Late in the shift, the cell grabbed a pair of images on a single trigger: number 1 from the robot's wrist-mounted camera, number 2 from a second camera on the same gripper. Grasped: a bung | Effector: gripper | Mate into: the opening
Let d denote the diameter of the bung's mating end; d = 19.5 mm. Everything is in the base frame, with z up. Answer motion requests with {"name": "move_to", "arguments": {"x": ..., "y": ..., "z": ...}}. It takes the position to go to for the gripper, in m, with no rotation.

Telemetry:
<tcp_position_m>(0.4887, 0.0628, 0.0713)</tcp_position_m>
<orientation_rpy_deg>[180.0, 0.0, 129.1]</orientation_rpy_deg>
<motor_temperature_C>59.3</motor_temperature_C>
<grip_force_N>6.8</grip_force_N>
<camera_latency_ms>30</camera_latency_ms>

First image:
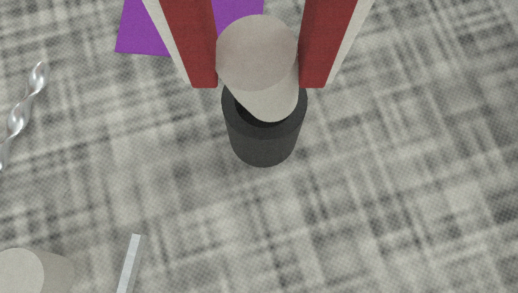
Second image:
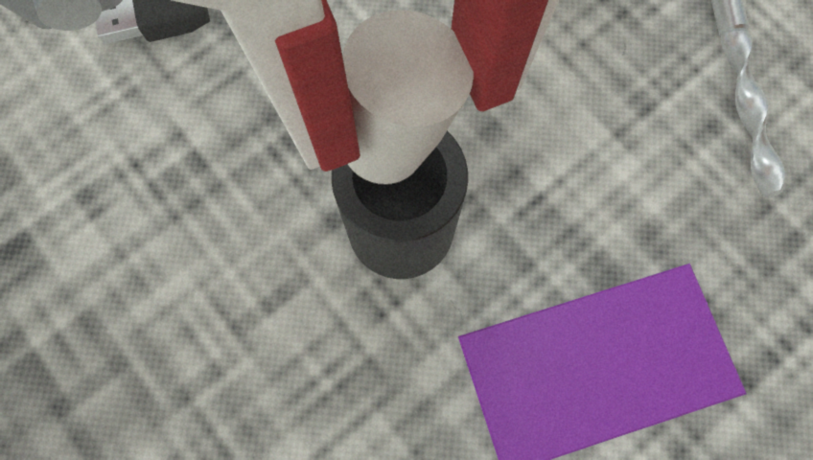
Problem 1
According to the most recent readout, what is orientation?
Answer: [180.0, 0.0, 129.1]

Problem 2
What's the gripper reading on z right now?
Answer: 0.0713

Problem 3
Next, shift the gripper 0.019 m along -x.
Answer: {"name": "move_to", "arguments": {"x": 0.4697, "y": 0.0628, "z": 0.0713}}
